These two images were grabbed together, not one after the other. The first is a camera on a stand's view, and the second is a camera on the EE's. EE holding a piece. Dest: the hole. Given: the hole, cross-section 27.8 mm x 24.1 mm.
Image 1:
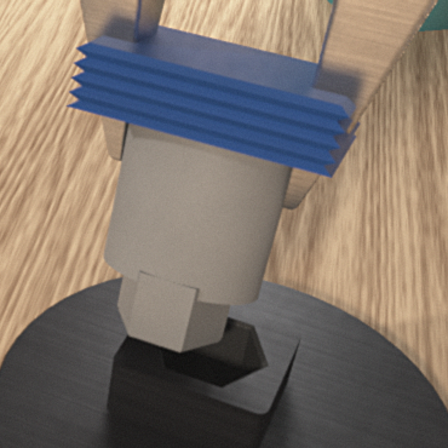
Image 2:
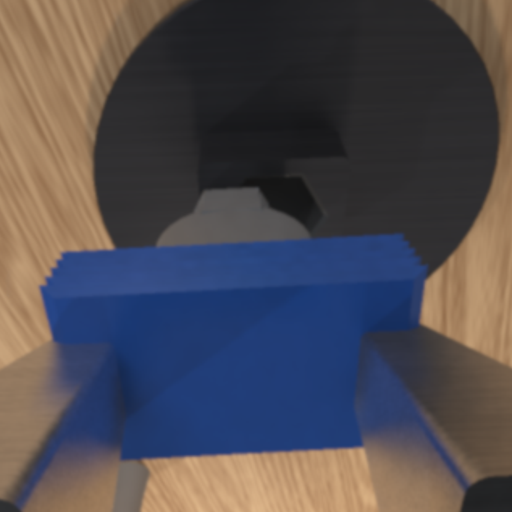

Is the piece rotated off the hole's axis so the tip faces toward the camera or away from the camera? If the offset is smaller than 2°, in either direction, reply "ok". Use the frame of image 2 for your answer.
away
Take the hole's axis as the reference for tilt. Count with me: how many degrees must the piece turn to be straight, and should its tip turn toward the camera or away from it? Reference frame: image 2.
13.3 degrees, toward the camera.
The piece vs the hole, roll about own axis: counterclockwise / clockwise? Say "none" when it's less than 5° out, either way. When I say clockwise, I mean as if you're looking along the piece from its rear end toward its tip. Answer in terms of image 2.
none
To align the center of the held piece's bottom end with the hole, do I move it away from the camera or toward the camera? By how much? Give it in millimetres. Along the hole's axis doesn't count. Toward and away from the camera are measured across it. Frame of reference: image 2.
toward, 0.4 mm
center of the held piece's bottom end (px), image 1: (167, 326)
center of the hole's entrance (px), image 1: (209, 345)
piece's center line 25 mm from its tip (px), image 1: (189, 232)
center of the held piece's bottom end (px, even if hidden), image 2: (233, 230)
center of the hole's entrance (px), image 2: (273, 218)
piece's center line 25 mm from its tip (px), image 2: (234, 271)
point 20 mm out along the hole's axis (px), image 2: (280, 265)
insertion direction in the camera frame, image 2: [-0.05, -0.68, 0.73]
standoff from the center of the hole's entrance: 2.8 mm
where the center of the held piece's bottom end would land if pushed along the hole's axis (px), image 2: (233, 224)
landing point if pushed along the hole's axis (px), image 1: (166, 334)
